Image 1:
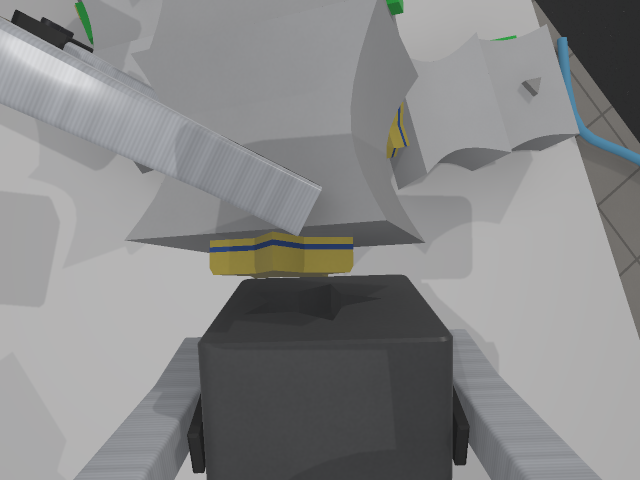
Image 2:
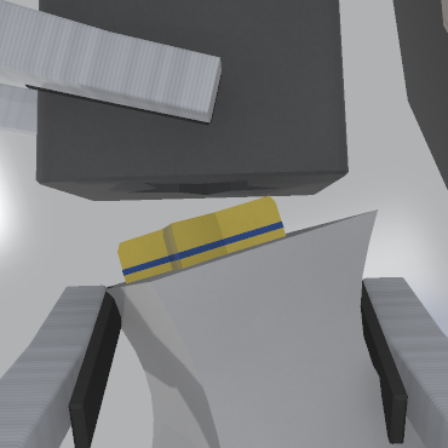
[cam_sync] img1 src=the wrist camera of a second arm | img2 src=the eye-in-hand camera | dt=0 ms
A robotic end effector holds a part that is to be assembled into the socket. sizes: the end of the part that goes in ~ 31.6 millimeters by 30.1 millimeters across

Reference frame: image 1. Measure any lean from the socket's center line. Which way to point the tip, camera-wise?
Away from the camera.

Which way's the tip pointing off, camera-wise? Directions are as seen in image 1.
Toward the camera.

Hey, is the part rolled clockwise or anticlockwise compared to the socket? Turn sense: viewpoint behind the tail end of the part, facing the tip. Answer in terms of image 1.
Clockwise
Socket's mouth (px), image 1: (308, 300)
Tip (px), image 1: (284, 274)
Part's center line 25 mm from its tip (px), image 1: (283, 167)
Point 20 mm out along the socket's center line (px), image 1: (305, 213)
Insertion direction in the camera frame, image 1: [0.03, 0.99, 0.14]
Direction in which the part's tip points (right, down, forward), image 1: [0.02, 0.99, -0.12]
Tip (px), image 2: (200, 218)
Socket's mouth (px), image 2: (203, 188)
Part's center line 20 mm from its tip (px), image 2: (230, 321)
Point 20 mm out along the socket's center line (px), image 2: (205, 290)
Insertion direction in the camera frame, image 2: [-0.03, -0.99, 0.14]
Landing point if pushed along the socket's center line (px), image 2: (199, 185)
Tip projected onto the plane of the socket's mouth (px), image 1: (285, 301)
